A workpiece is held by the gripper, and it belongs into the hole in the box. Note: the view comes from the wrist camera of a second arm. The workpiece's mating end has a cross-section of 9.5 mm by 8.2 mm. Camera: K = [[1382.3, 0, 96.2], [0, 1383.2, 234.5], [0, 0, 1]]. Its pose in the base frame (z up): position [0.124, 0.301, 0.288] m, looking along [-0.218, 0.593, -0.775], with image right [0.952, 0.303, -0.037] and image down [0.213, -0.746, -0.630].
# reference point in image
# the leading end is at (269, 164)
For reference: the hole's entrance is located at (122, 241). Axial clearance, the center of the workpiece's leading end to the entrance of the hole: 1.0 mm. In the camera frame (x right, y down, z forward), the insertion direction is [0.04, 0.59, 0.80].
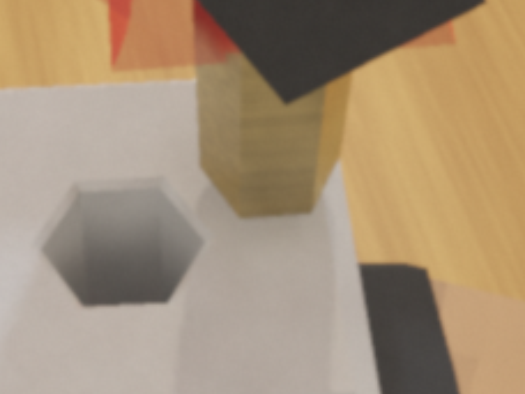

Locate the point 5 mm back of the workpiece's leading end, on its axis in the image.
(271, 128)
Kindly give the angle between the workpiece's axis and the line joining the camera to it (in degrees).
28
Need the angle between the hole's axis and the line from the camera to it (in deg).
36
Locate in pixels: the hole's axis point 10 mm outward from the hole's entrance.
(118, 143)
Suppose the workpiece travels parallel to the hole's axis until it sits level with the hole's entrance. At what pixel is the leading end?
(268, 174)
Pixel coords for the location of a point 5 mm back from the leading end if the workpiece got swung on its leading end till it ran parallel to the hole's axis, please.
(274, 116)
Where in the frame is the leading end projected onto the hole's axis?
(122, 231)
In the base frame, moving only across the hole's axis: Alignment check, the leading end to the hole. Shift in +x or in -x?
-x
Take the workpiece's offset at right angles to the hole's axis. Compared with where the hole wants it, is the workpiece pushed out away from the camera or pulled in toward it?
Pushed out
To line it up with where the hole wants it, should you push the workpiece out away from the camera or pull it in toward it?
Pull in
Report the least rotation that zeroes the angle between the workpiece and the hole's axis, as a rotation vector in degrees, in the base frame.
[-11, -1, 0]
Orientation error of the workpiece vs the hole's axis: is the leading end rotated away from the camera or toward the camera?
Away
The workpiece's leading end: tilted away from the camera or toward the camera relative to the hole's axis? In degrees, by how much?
11° away
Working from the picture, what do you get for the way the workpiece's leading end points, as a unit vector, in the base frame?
[-0.02, 0.24, -0.97]
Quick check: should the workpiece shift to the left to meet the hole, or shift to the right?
It should shift to the left.
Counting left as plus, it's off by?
-9.7 mm
